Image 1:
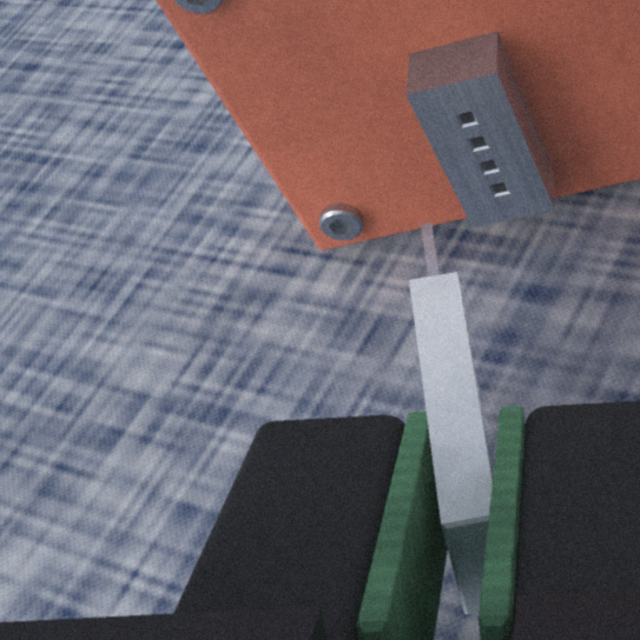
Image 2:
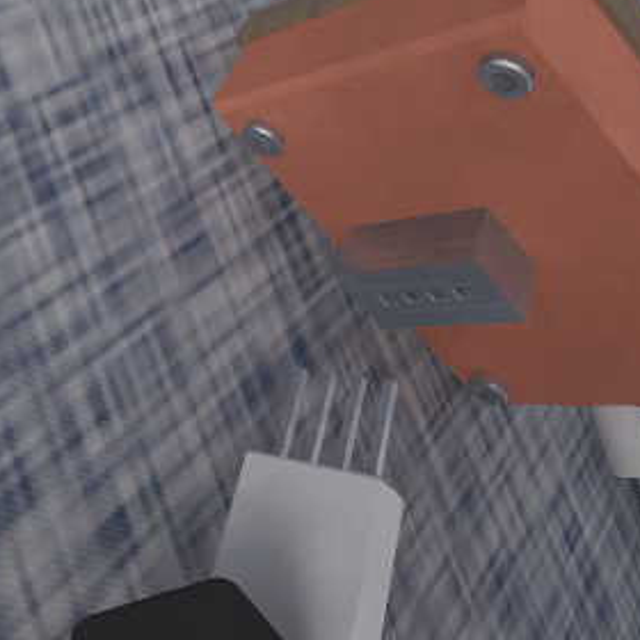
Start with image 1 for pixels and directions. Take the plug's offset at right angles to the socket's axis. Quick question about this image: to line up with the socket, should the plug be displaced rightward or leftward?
It should be displaced rightward.

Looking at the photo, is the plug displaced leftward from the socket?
Yes

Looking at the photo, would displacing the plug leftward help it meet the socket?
No

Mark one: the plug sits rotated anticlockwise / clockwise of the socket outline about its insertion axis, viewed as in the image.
clockwise

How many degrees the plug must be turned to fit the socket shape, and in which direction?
13° counterclockwise

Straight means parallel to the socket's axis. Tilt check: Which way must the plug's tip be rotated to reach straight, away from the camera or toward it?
The tip must be rotated 2° toward the camera.

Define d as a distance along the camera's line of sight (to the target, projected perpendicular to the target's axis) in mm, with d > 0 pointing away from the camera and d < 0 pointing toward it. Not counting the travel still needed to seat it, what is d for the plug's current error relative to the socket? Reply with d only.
3.6

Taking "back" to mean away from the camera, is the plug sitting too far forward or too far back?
too far back

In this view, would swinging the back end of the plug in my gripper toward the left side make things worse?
No
